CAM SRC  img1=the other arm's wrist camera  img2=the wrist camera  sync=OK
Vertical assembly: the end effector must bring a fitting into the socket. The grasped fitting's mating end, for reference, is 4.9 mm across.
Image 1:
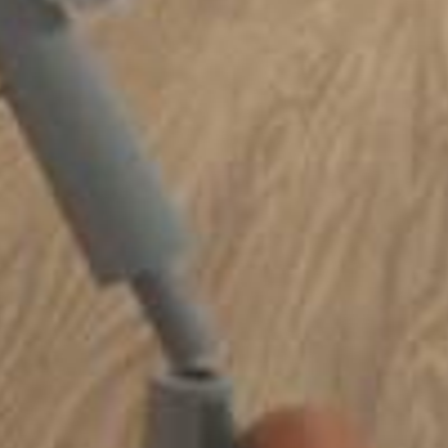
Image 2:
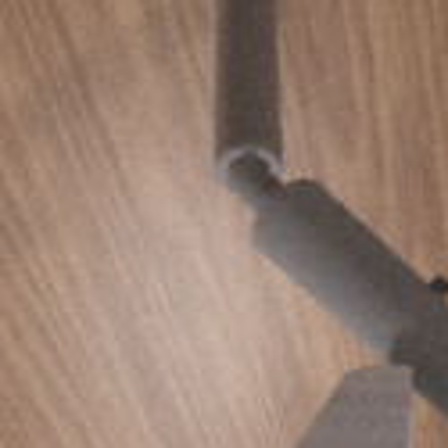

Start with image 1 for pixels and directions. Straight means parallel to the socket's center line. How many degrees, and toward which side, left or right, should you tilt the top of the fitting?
32 degrees, right

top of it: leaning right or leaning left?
left

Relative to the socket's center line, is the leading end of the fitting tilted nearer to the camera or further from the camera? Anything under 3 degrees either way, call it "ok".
Nearer

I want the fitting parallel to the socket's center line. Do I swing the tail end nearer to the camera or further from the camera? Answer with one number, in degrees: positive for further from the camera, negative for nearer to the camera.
-6

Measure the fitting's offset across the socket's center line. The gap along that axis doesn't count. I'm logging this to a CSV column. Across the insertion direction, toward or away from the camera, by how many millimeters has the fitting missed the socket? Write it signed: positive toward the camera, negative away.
2.3

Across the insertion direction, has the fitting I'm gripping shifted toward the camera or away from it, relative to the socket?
It has shifted toward the camera.
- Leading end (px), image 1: [194, 356]
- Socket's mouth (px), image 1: [190, 373]
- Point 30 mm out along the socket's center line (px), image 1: [214, 81]
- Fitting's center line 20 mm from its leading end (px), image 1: [100, 178]
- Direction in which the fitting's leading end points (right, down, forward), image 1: [0.47, 0.88, 0.03]
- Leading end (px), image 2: [241, 173]
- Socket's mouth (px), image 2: [248, 172]
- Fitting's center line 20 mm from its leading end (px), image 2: [338, 261]
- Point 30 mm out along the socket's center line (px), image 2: [254, 357]
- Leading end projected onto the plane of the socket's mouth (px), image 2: [241, 160]
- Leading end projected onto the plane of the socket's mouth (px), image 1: [192, 380]
